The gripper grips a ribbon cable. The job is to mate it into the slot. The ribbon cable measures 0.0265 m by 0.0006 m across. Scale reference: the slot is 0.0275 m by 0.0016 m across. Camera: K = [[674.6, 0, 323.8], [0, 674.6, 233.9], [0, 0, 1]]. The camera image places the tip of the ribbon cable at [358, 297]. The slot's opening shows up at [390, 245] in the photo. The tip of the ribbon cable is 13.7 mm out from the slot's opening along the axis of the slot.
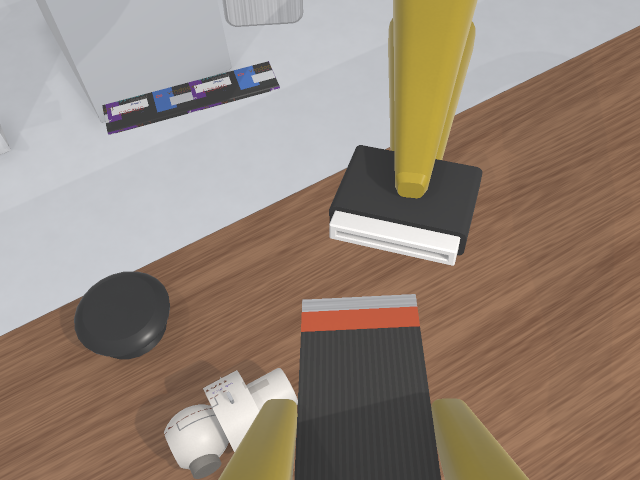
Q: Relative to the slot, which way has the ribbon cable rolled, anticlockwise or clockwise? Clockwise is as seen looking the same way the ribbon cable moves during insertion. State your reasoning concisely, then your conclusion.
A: Across its tip, its midline runs from [304, 300] to [413, 295]
Matched to the slot, that would run from [304, 297] to [413, 298]
So it's rolled about 4° anticlockwise
Final answer: anticlockwise

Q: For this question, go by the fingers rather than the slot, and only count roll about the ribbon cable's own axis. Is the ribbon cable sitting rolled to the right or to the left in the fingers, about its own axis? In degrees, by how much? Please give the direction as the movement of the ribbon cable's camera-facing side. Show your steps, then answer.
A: Across its tip, its midline runs from [304, 300] to [413, 295]
Square in the fingers, that would run from [304, 298] to [413, 297]
So it's rolled about 4° to the left
Final answer: left, 4°

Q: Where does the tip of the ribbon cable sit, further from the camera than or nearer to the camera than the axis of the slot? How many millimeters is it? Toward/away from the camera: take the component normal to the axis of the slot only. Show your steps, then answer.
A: Tip at [358, 297], slot at [390, 245]
Gap along the axis ≈ 13.7 mm
Pushed straight in, it lands at [373, 254]
Its miss has a component of 14.3 px further from the camera
Scale that way ≈ 2.62 px/mm
Offset = 14.3 / 2.62 = 5.5 mm
Final answer: further, 5.5 mm

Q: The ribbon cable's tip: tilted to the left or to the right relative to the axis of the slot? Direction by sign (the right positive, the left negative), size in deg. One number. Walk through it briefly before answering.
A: Tip at [358, 297]
30 mm back along its center line: [363, 404]
If it were straight, that would be at [319, 410]
The difference has a component of 39.9 px to the right
At about 4.95 px/mm, that's 39.9 / 4.95 = 8.1 mm
Its back end leans asin(8.1 / 30) = 16° that way, so its tip points to the left
Final answer: -16

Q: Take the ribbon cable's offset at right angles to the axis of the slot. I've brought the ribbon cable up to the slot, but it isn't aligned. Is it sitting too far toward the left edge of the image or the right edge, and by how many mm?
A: The left edge, 3.1 mm

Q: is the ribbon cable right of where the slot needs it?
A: no

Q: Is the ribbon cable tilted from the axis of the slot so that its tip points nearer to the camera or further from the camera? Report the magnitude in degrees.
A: further, 12°

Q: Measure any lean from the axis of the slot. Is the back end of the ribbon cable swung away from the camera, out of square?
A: No
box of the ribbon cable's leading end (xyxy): [304, 294, 413, 301]
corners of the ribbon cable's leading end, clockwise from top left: [304, 299], [413, 294], [413, 296], [304, 301]
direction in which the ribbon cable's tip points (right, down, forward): [0.01, -0.64, 0.77]
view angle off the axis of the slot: 50°
